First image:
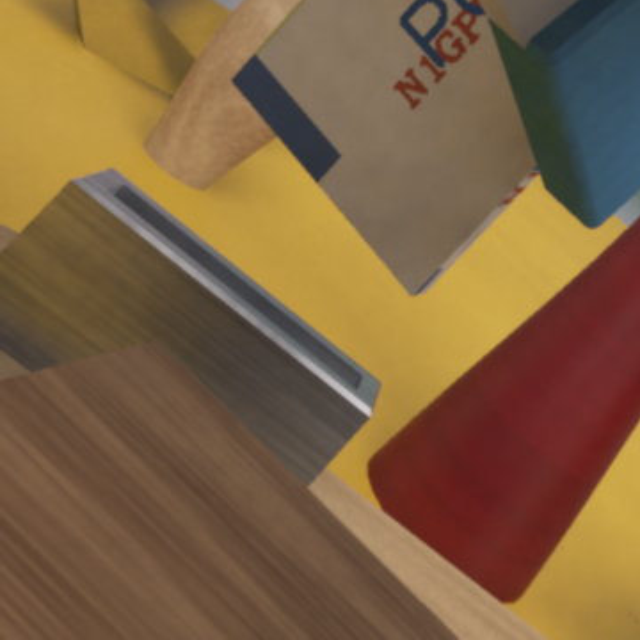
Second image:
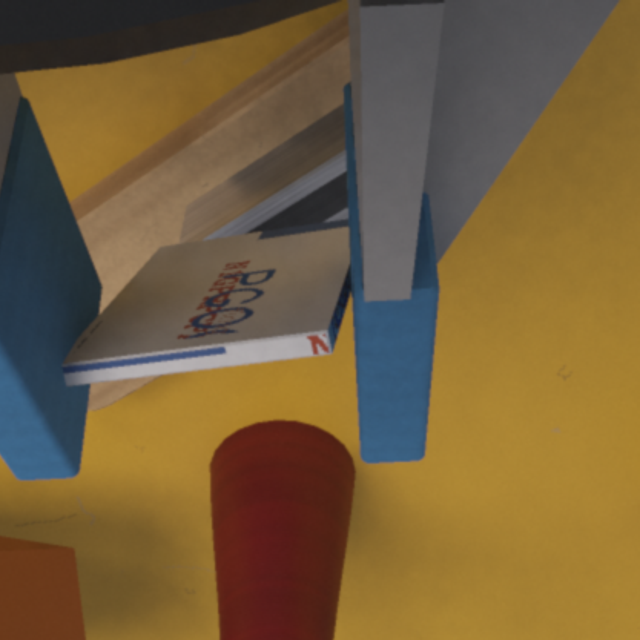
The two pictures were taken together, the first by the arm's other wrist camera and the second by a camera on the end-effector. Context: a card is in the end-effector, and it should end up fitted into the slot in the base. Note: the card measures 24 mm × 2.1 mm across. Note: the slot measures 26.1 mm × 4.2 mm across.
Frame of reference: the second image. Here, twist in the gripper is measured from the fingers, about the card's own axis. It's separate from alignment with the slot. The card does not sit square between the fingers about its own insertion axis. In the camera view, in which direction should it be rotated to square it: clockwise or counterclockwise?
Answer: Clockwise
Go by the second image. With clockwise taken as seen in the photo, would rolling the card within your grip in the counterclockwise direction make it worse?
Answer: Yes
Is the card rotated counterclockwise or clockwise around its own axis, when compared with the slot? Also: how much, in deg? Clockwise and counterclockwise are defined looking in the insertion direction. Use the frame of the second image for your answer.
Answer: clockwise, 22°
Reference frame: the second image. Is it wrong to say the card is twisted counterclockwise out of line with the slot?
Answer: Yes
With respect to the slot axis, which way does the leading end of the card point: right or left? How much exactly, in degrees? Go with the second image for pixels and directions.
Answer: right, 9°
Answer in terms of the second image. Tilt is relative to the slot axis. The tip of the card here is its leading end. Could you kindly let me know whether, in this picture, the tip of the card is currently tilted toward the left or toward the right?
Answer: The tip is tilted toward the right.
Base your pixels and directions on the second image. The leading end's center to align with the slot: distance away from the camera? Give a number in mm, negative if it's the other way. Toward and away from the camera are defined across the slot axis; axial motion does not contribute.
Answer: 4
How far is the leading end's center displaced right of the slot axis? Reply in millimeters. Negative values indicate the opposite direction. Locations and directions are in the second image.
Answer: -3
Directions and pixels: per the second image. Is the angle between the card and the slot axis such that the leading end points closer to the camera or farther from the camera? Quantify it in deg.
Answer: farther, 12°
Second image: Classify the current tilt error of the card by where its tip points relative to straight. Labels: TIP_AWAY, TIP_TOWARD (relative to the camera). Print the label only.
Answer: TIP_AWAY
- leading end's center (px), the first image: (325, 186)
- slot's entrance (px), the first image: (240, 287)
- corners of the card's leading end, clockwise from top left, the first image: (229, 81), (246, 82), (424, 294), (410, 298)
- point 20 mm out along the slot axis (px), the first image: (402, 112)
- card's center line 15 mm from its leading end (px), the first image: (445, 53)
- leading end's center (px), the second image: (263, 240)
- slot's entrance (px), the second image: (290, 224)
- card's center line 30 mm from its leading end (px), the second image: (195, 350)
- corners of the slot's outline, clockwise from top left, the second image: (199, 262), (368, 156), (386, 183), (219, 284)
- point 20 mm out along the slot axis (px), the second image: (287, 315)
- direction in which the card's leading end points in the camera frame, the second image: [0.10, -0.52, 0.85]
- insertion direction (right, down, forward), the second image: [-0.04, -0.69, 0.72]
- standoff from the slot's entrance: 12 mm
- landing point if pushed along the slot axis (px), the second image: (267, 189)
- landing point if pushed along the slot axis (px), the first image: (221, 298)
